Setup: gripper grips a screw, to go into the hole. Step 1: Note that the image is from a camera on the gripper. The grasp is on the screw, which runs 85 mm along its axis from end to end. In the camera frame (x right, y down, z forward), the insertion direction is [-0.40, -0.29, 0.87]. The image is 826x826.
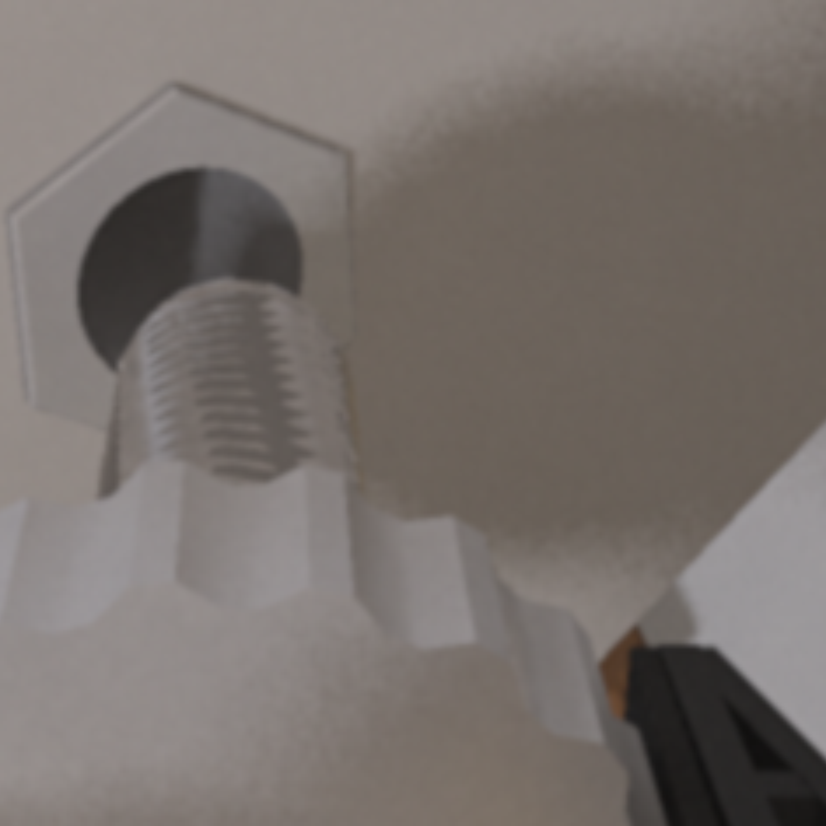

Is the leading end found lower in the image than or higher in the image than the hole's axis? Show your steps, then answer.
Leading end at [235, 386], hole at [192, 281]
Gap along the axis ≈ 12.1 mm
Pushed straight in, it lands at [188, 337]
Its miss has a component of 54.9 px toward the bottom of the picture
Scale that way ≈ 10.62 px/mm
Offset = 54.9 / 10.62 = 5.2 mm
Final answer: lower
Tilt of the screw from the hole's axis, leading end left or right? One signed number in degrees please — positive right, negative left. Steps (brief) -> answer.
Leading end at [235, 386]
50 mm back along its center line: [226, 675]
If it were straight, that would be at [496, 663]
The difference has a component of 256.8 px left
At about 14.67 px/mm, that's 256.8 / 14.67 = 17.5 mm
Its tail end leans asin(17.5 / 50) = 20° that way, so its leading end points right
Final answer: +20
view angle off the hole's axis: 27°
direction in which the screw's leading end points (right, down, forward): [-0.06, -0.28, 0.96]
